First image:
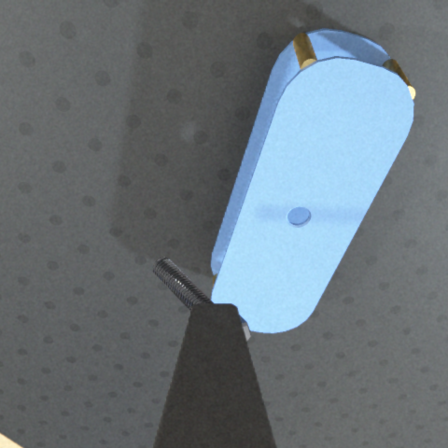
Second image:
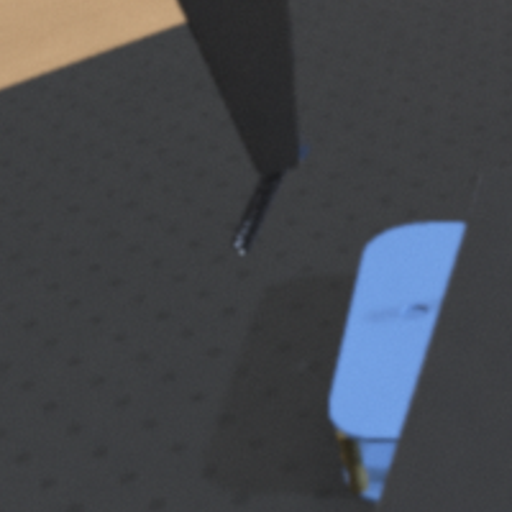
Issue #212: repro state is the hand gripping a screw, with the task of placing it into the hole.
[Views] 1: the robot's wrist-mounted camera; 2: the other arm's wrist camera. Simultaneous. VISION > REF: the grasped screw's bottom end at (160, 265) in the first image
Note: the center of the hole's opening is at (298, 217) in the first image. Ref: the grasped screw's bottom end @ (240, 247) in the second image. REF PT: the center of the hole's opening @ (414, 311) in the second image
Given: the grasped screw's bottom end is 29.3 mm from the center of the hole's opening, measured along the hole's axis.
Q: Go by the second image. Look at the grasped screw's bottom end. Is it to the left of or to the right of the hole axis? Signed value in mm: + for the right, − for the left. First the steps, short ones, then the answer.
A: Tip at (240, 247), hole at (414, 311)
Gap along the axis ≈ 29.3 mm
Pushed straight in, it lands at (264, 335)
Its miss has a component of 151.8 px to the left
Scale that way ≈ 3.58 px/mm
Offset = 151.8 / 3.58 = 42.4 mm
So: -42.4
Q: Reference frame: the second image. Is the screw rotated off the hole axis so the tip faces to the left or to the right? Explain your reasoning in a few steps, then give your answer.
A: Tip at (240, 247)
20 mm back along its center line: (269, 184)
If it were straight, that would be at (222, 180)
The difference has a component of 44.8 px to the right
At about 3.96 px/mm, that's 44.8 / 3.96 = 11.3 mm
Its back end leans asin(11.3 / 20) = 34° that way, so its tip points to the left
So: Left
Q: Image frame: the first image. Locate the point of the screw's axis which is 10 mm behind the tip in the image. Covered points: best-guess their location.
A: (180, 284)
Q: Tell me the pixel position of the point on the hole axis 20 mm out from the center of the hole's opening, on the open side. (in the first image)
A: (306, 255)
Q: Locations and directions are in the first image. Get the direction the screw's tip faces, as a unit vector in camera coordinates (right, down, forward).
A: [-0.57, -0.59, 0.57]
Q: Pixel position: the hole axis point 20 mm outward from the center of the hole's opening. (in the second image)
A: (404, 252)
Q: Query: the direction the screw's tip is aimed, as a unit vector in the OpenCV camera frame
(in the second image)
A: [-0.48, 0.79, 0.39]
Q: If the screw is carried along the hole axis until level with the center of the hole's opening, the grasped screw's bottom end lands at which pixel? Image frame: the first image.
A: (166, 207)
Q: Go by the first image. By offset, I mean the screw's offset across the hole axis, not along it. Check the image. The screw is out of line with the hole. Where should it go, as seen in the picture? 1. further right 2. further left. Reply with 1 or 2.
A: 1
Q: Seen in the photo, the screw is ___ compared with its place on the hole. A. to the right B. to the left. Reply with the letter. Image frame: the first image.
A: B
